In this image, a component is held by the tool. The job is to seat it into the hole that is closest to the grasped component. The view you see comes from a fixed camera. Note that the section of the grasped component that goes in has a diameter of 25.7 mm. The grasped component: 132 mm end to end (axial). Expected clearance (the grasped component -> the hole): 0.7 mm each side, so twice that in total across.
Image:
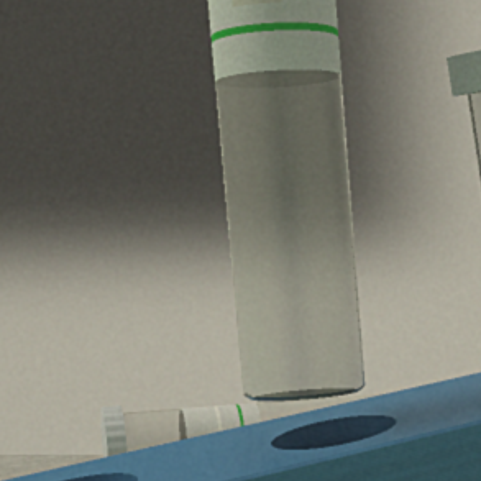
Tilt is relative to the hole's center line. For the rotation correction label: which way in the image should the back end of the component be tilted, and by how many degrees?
Left, 6°
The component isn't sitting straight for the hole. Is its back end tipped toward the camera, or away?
Away
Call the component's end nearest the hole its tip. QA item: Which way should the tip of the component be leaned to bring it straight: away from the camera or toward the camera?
The tip should be leaned 5° away from the camera.
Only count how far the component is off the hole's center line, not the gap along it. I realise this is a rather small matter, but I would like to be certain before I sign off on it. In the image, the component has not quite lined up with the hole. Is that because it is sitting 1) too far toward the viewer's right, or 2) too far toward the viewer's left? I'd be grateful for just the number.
2
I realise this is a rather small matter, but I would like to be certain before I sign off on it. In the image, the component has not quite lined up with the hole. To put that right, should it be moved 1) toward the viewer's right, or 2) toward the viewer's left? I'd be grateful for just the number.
1
